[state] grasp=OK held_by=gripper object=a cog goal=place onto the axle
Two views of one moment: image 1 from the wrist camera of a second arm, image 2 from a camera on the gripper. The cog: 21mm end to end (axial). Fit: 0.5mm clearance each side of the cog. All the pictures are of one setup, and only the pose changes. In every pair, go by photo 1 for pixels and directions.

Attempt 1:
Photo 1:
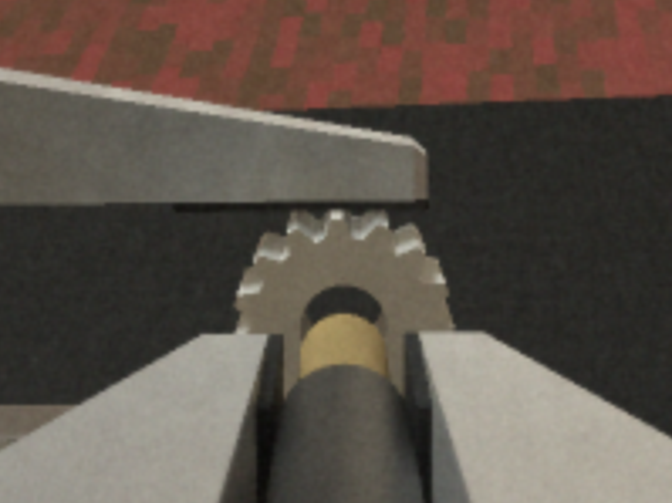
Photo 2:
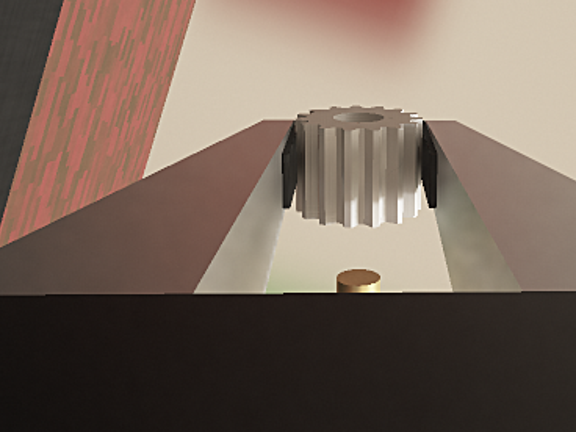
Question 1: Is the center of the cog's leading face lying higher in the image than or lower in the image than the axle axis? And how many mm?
0 mm
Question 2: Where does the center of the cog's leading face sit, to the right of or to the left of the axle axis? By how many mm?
0 mm
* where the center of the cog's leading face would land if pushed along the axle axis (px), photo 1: (343, 356)

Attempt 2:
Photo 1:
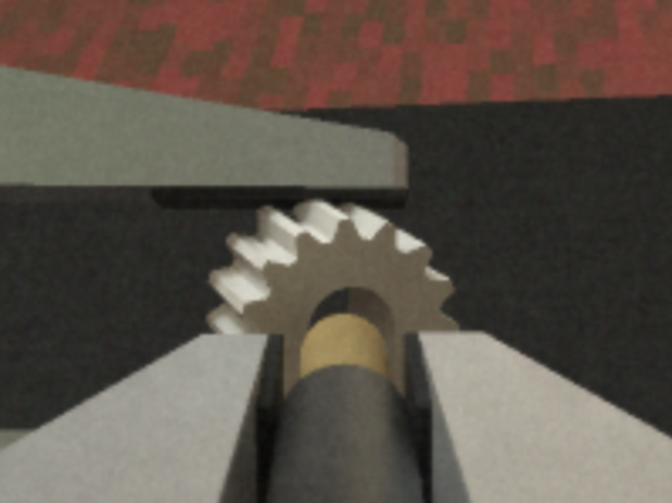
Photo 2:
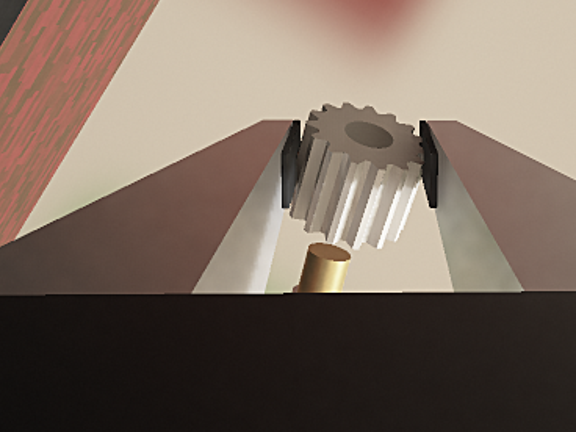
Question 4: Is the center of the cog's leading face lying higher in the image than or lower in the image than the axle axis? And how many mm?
1 mm higher
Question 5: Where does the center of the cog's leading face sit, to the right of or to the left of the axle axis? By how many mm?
1 mm right
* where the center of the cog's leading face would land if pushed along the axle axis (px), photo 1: (352, 348)

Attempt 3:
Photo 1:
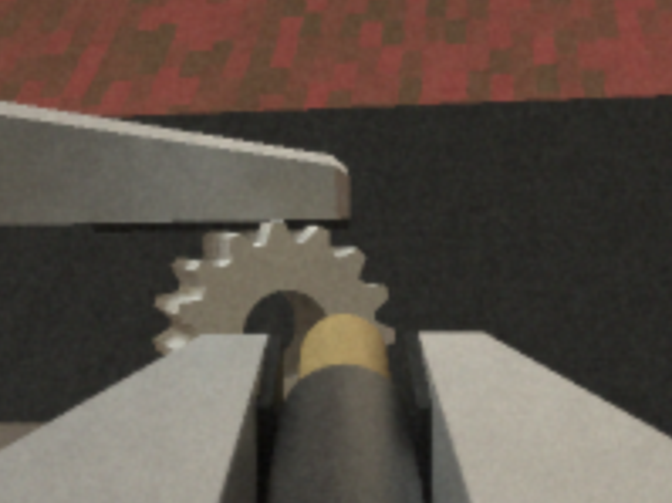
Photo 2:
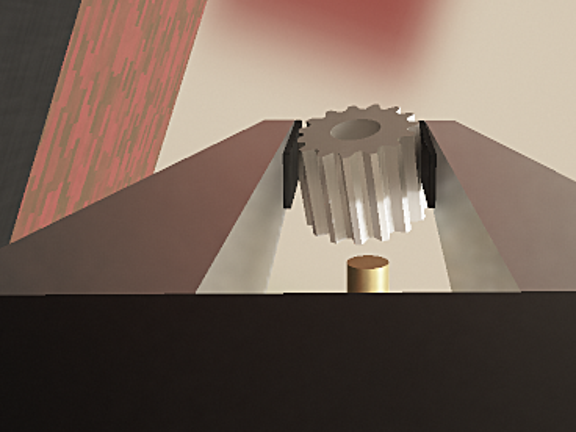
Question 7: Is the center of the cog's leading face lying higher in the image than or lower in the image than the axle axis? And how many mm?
0 mm
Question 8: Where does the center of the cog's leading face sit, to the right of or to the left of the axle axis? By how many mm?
7 mm left
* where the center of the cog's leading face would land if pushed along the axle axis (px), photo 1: (283, 358)

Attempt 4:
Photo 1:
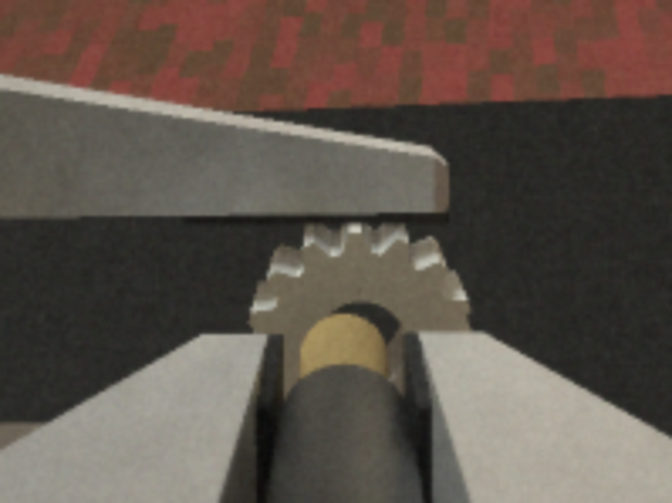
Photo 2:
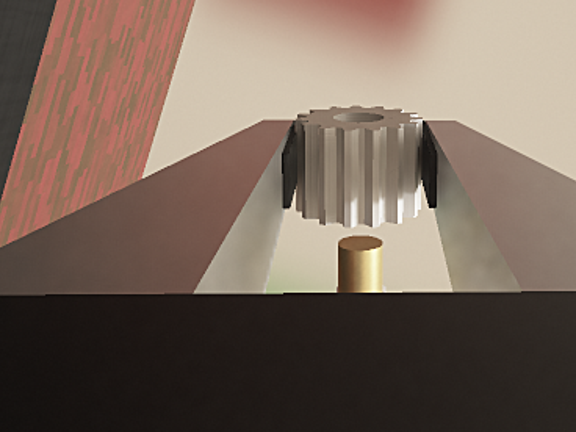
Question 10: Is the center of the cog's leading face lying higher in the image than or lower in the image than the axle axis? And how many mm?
0 mm
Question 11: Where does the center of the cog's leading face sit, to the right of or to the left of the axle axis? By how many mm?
2 mm right
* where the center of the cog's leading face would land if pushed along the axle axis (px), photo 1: (362, 359)

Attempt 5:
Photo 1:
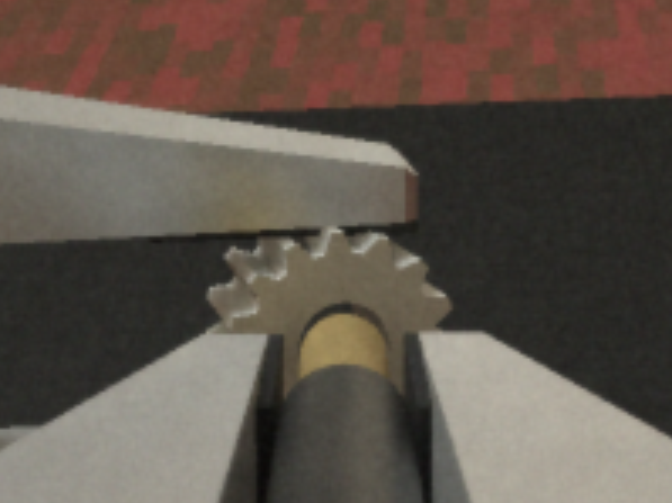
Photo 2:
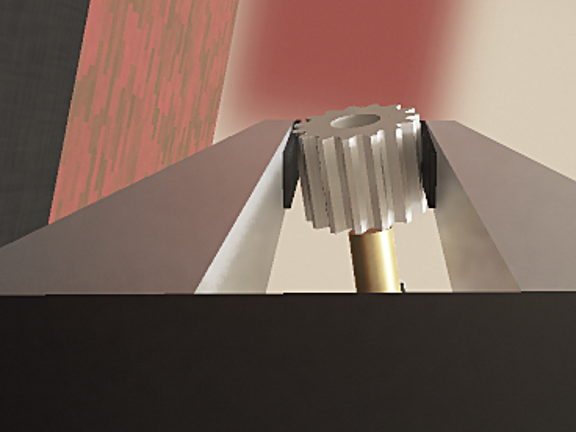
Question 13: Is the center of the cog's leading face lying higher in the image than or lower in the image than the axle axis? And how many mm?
0 mm
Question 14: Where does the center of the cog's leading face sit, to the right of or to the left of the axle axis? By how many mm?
0 mm
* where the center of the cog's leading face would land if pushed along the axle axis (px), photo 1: (344, 356)

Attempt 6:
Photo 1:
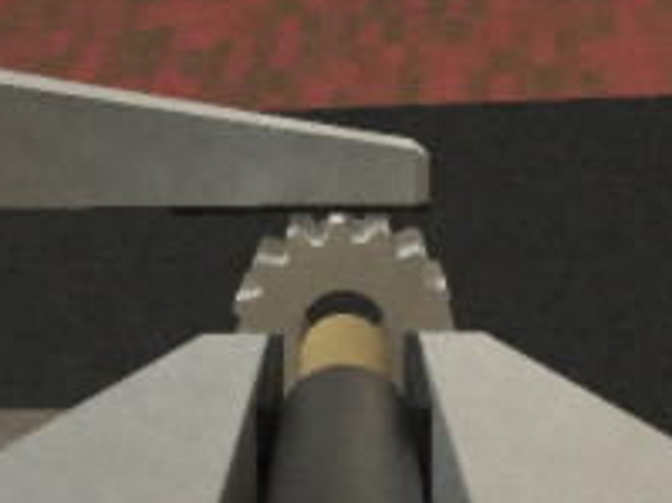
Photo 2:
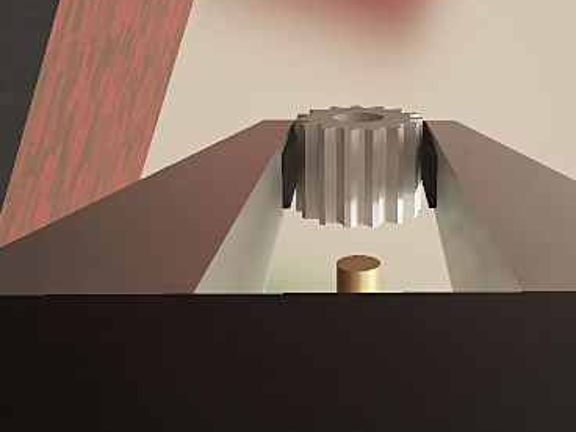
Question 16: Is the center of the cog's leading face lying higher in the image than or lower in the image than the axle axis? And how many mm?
0 mm
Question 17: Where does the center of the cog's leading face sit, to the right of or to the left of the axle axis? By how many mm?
0 mm
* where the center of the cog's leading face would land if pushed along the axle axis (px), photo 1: (343, 356)
